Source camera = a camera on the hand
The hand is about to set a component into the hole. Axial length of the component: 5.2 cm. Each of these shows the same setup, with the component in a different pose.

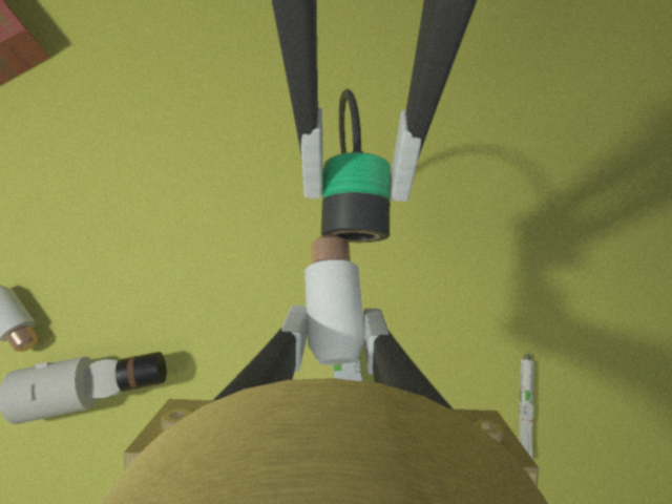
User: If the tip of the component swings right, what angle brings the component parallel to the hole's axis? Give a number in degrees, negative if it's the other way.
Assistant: 6
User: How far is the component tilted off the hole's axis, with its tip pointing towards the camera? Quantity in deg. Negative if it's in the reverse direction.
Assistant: -13
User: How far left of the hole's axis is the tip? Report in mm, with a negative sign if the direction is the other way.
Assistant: 10.9
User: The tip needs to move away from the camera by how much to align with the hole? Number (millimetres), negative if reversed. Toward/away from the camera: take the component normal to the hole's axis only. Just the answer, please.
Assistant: -2.0
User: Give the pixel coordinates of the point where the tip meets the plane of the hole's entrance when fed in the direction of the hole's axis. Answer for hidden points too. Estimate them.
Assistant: (329, 236)
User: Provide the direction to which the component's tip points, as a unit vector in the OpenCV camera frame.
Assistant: [-0.07, -0.92, 0.39]
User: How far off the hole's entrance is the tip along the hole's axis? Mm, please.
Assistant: 1.6 mm

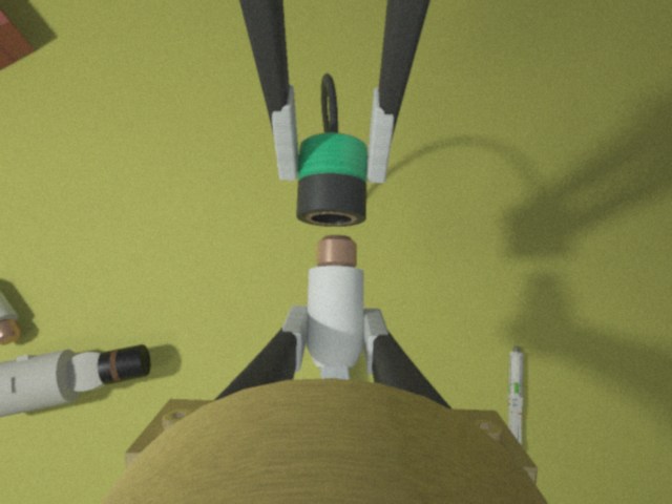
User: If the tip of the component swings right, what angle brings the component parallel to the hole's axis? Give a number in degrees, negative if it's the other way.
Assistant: 1
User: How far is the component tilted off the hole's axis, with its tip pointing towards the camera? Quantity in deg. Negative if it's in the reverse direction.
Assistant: -2
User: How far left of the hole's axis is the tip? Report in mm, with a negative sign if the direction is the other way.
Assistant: -2.7
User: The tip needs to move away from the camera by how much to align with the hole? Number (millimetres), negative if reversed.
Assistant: 0.4
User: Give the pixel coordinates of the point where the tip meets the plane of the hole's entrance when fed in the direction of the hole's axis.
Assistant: (337, 219)
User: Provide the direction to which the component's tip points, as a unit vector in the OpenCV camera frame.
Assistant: [0.02, -0.98, 0.21]
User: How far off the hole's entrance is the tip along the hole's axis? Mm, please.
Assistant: 8.2 mm

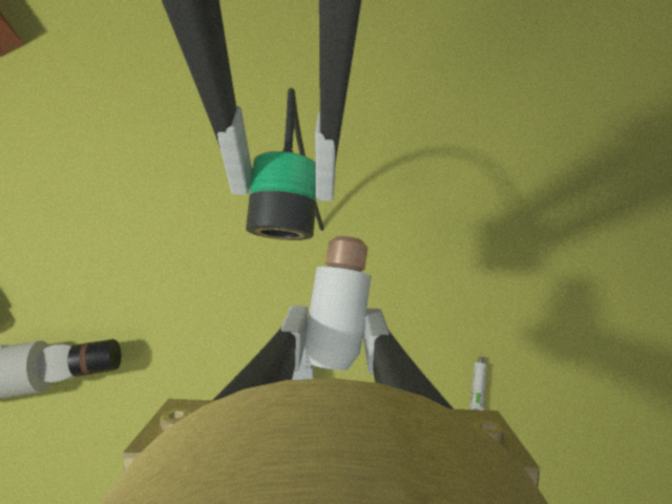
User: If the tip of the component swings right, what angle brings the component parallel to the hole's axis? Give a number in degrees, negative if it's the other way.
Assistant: -5
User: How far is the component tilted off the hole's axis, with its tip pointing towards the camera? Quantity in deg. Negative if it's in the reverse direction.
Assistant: 0
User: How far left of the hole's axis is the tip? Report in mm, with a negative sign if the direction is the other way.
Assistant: -29.6
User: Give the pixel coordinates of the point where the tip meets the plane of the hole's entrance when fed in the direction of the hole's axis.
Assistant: (349, 234)
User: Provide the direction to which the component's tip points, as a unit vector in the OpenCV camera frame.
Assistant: [0.16, -0.98, 0.16]
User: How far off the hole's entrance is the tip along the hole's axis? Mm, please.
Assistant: 1.9 mm

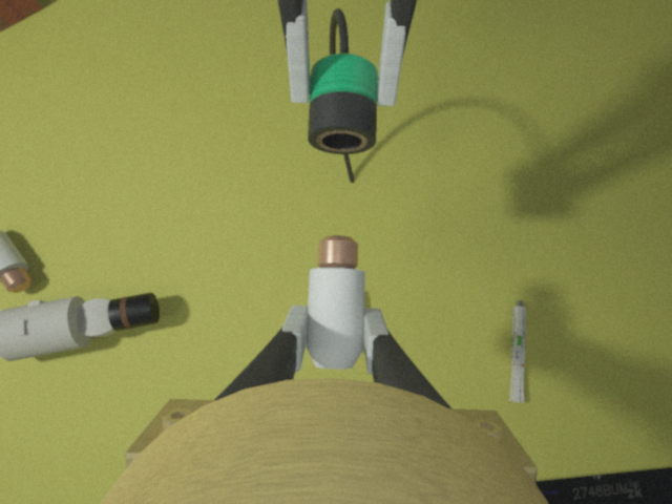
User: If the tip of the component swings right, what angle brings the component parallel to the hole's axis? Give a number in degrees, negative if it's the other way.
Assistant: 0
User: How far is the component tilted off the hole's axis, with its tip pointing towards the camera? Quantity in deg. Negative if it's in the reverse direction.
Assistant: 0
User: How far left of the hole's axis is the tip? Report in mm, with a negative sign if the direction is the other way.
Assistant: 0.1
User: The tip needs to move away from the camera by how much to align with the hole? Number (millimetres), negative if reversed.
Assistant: 0.1
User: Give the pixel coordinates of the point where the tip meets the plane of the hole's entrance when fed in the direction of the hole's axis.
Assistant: (341, 141)
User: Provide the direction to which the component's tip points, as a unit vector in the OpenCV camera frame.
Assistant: [0.03, -0.99, 0.17]
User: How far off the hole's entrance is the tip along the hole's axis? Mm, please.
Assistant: 42.3 mm

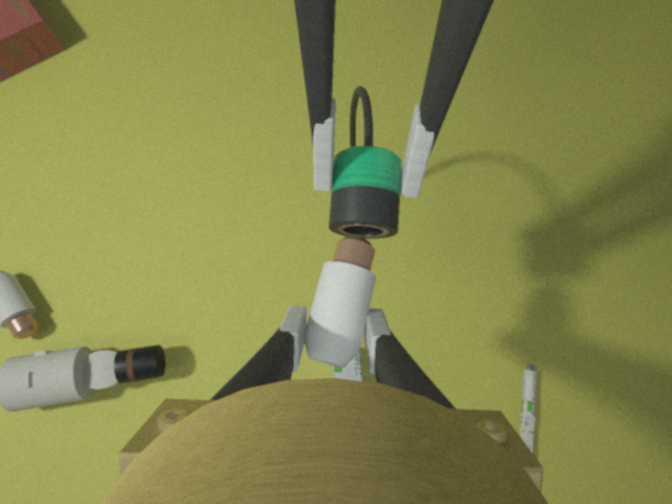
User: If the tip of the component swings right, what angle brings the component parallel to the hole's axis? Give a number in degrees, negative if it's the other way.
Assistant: -10
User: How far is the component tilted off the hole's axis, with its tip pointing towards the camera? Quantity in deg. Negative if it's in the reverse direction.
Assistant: -8
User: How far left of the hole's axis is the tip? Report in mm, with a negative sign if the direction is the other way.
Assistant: 2.0
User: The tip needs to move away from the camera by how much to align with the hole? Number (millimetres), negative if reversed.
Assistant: -1.2
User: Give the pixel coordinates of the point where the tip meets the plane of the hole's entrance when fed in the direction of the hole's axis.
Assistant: (358, 231)
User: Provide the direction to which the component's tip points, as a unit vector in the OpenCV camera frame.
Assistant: [0.25, -0.92, 0.31]
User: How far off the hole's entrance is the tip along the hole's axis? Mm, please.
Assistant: 4.4 mm

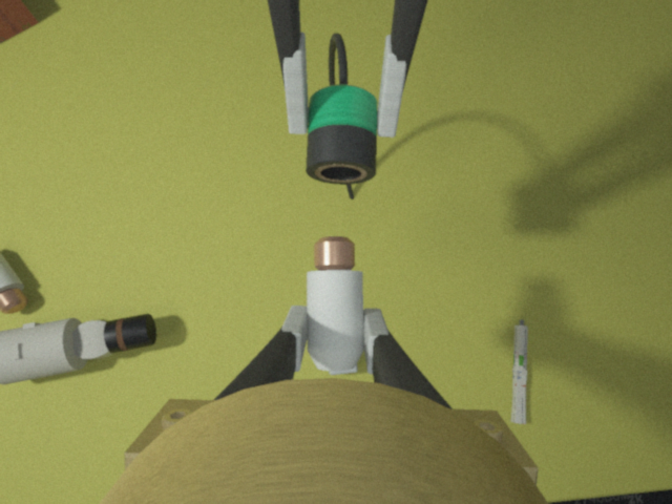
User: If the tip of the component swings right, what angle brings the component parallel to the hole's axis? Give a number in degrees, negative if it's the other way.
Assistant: 3
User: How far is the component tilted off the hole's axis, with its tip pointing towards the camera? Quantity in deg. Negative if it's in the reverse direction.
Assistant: 3
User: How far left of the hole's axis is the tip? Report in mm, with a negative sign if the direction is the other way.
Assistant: 1.8
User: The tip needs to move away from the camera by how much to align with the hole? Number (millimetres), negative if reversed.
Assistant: 0.0
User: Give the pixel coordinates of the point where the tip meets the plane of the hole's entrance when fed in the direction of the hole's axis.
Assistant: (336, 173)
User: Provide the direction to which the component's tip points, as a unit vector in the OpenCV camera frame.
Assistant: [-0.01, -0.99, 0.11]
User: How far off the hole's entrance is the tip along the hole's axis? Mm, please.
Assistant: 27.8 mm

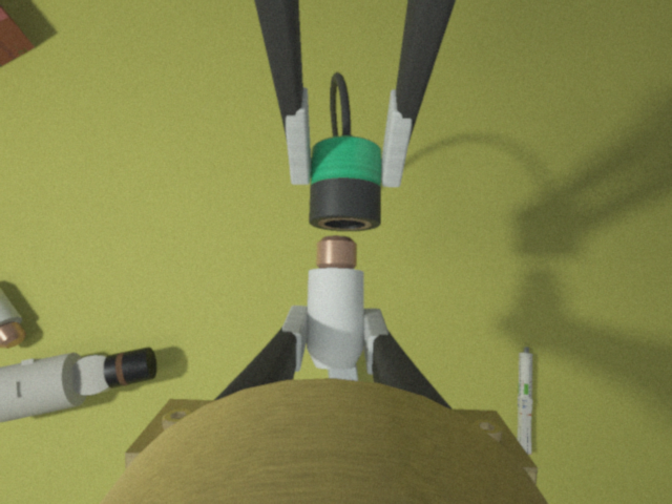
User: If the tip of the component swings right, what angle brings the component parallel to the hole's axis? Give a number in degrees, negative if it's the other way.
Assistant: 1
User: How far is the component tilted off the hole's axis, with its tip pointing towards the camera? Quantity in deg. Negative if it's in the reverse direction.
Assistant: 0
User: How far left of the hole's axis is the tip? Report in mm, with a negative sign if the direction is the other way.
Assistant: 3.1
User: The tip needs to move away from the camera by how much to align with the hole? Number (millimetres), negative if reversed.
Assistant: -2.0
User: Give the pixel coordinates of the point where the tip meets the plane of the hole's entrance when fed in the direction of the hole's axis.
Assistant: (337, 225)
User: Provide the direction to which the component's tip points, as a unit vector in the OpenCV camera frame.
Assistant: [0.02, -0.99, 0.16]
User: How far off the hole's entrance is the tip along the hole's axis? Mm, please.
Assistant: 5.4 mm

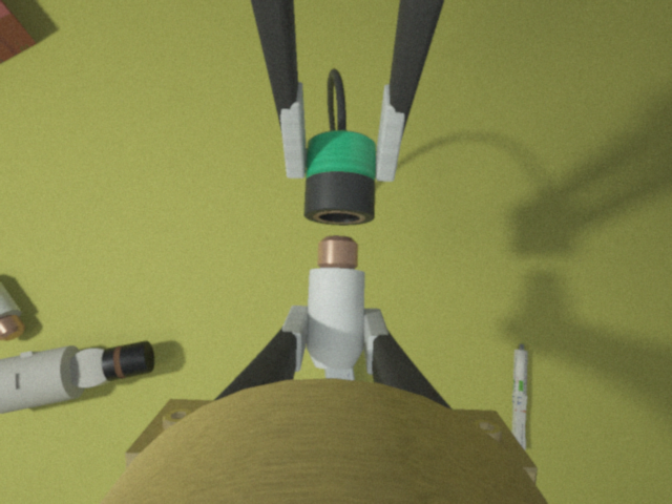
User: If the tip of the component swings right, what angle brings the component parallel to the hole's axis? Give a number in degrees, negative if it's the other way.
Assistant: 0
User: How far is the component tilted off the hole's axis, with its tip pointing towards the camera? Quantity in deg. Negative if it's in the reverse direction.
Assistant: 0
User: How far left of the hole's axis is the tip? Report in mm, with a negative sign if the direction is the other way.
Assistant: 0.0
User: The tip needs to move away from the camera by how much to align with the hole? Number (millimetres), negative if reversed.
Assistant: 0.0
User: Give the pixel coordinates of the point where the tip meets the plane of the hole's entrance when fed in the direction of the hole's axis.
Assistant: (339, 217)
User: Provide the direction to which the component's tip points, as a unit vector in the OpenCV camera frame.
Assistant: [0.03, -0.99, 0.16]
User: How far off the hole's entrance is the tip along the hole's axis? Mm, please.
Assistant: 8.6 mm
